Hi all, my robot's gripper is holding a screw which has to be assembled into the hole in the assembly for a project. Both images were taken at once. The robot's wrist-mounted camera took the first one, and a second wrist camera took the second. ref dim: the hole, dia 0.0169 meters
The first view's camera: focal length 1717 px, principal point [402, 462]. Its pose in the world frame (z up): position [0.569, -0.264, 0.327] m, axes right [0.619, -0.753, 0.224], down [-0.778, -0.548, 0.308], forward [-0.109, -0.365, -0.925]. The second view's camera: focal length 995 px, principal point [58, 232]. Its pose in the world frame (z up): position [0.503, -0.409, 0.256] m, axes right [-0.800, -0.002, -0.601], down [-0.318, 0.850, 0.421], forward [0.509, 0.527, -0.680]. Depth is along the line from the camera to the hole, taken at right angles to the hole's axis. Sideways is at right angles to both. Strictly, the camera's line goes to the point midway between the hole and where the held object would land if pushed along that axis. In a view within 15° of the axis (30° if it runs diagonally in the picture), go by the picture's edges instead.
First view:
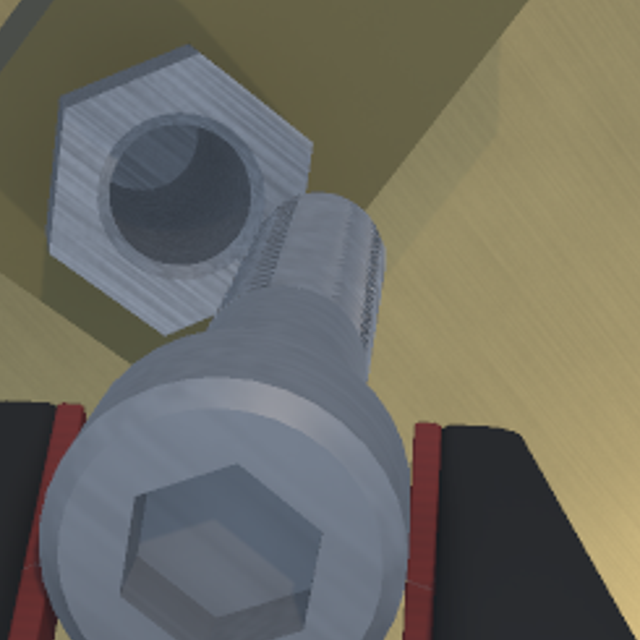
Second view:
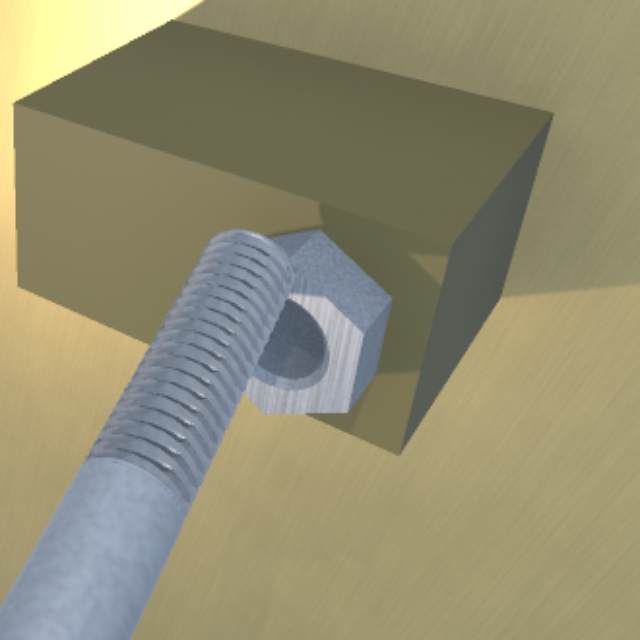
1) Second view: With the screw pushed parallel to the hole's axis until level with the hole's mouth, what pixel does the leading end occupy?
[261, 253]
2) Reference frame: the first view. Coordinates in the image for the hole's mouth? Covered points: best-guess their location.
[182, 197]
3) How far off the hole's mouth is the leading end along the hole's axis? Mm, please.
4.2 mm
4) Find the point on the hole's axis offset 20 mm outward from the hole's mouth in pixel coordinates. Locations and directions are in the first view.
[201, 228]
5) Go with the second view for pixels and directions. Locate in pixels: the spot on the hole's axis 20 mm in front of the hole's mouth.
[219, 403]
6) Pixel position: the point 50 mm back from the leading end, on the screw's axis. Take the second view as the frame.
[127, 503]
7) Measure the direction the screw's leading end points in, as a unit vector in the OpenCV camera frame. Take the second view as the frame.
[0.45, -0.62, 0.64]
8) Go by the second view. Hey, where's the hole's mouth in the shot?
[275, 341]
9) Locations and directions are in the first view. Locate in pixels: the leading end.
[319, 255]
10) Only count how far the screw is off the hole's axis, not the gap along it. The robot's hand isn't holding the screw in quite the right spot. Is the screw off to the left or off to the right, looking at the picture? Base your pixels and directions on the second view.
It's off to the left.
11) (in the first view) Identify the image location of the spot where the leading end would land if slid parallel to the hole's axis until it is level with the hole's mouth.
[313, 248]
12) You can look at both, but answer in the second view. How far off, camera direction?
12.2 mm too close to the camera.
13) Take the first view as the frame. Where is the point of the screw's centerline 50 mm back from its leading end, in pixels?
[282, 369]
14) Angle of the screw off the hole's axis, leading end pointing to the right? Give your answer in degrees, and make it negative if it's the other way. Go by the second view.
-13
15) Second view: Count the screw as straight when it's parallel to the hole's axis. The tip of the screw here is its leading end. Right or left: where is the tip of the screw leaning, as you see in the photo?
left
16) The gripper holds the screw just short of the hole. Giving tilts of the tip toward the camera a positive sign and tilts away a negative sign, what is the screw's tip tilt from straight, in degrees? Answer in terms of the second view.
+5°
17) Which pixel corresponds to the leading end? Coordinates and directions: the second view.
[250, 264]
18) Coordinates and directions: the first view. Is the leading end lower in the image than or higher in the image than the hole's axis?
Lower
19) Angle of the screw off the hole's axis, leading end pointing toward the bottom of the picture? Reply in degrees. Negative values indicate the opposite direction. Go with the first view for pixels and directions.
-1
